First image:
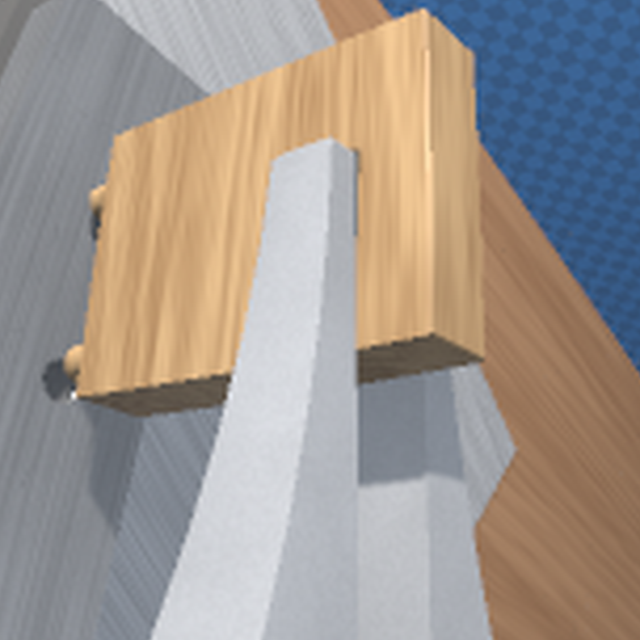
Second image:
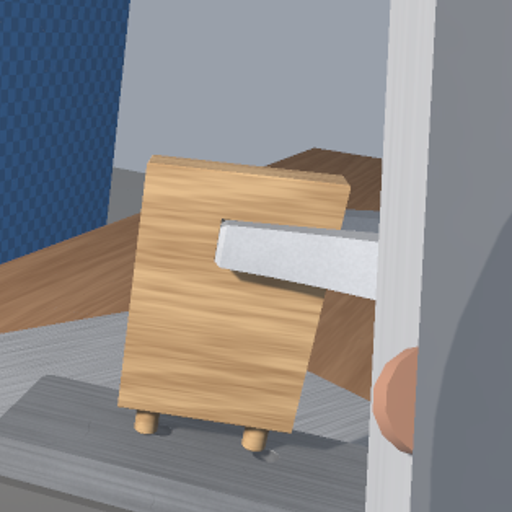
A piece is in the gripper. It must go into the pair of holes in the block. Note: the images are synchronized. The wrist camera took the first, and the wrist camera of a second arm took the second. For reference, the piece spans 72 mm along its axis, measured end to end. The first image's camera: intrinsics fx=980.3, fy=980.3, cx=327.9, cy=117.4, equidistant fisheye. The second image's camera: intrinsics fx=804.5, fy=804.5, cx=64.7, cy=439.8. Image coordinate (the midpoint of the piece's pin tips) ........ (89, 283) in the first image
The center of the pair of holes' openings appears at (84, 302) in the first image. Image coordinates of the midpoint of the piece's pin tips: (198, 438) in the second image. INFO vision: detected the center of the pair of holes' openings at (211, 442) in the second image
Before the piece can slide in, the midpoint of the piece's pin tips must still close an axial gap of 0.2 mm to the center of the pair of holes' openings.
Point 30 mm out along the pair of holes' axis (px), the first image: (209, 269)
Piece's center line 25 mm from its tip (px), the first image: (191, 254)
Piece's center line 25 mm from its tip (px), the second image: (213, 355)
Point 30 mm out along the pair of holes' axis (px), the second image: (231, 340)
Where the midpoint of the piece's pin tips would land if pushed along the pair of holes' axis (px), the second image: (198, 439)
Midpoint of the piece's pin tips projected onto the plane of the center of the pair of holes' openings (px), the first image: (88, 283)
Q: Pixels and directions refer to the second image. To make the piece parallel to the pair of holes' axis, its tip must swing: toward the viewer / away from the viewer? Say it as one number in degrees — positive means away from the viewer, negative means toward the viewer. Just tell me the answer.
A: 0.3
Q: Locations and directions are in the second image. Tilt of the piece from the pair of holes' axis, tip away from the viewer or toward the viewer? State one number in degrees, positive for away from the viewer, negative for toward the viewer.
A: -0.3
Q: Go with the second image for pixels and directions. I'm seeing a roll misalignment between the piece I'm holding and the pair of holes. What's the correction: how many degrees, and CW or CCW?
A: 9.4° CW
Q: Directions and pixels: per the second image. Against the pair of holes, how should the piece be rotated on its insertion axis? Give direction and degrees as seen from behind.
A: Clockwise 9.4°
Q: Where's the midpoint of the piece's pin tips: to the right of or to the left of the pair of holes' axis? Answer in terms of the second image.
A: Left
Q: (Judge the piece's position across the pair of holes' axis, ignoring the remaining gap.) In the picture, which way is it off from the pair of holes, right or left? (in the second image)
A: left
